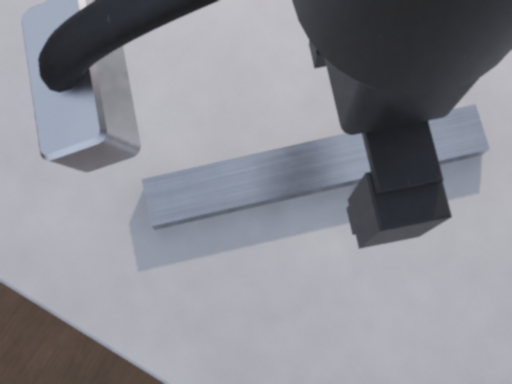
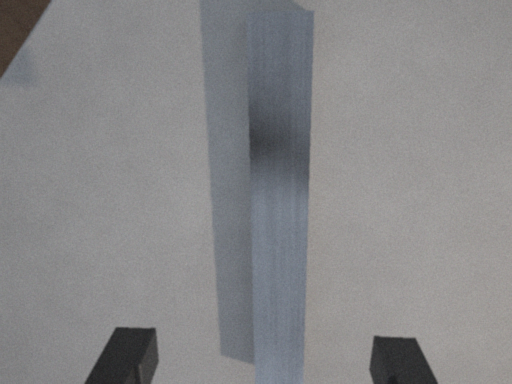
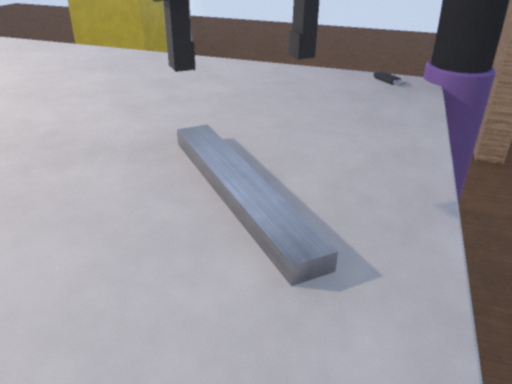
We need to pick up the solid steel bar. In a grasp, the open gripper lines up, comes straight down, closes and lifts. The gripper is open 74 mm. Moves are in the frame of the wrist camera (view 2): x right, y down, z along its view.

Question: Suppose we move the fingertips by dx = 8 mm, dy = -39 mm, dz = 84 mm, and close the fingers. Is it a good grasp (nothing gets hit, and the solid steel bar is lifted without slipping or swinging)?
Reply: Yes
